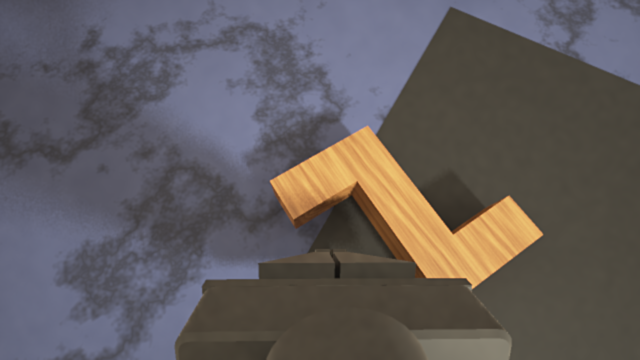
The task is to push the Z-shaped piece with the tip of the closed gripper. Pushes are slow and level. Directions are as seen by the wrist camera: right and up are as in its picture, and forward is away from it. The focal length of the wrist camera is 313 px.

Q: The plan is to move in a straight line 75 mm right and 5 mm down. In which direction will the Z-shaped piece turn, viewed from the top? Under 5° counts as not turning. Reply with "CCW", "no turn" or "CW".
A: CCW
